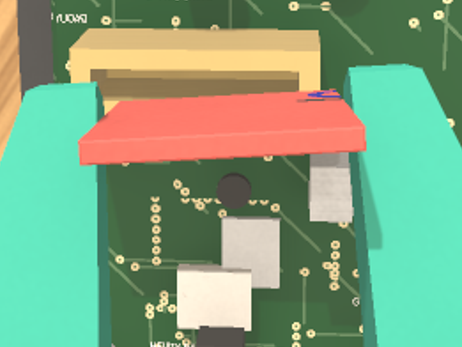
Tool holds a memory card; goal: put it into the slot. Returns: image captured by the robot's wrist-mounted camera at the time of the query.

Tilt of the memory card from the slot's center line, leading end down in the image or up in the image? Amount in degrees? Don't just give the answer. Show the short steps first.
Leading end at (227, 104)
30 mm back along its center line: (221, 143)
If it were straight, that would be at (207, 192)
The difference has a component of 48.6 px up in the image
At about 11.14 px/mm, that's 48.6 / 11.14 = 4.4 mm
Its back end leans asin(4.4 / 30) = 8° that way, so its leading end points down in the image
Answer: 8 deg down
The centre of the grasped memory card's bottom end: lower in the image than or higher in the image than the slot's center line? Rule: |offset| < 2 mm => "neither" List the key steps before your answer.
Leading end at (227, 104), slot at (193, 86)
Gap along the axis ≈ 13.9 mm
Pushed straight in, it lands at (233, 76)
Its miss has a component of 11.2 px up in the image
Scale that way ≈ 7.85 px/mm
Offset = 11.2 / 7.85 = 1.4 mm
Answer: neither
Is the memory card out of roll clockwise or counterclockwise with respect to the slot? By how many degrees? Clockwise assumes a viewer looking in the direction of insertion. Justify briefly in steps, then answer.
Across its leading end, its midline runs from (120, 110) to (335, 98)
Matched to the slot, that would run from (120, 103) to (335, 105)
So it's rolled about 3° counterclockwise
Answer: 3 deg counterclockwise
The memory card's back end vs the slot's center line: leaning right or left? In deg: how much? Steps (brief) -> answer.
Leading end at (227, 104)
30 mm back along its center line: (221, 143)
If it were straight, that would be at (207, 192)
The difference has a component of 13.4 px right
At about 11.67 px/mm, that's 13.4 / 11.67 = 1.1 mm
Its back end leans asin(1.1 / 30) = 2° that way, so its leading end points left
Answer: 2 deg right
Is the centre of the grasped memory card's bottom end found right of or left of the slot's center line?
right
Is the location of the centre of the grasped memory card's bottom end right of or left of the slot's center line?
right
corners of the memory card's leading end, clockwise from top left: (119, 101), (334, 89), (335, 108), (121, 119)
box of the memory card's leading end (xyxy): [119, 89, 335, 119]
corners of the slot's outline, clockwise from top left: (90, 69), (299, 71), (298, 103), (91, 100)
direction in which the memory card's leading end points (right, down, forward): [0.07, -0.11, 0.99]
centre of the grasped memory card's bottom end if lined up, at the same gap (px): (183, 115)
